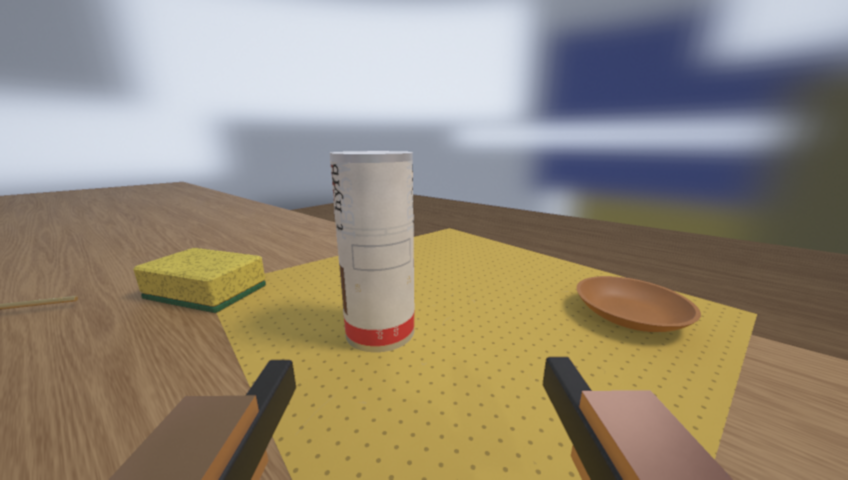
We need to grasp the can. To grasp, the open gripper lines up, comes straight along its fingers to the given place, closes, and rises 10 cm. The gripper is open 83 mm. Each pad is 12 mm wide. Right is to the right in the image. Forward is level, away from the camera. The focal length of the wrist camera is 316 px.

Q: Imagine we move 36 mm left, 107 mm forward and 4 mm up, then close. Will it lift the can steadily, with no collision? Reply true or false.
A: false
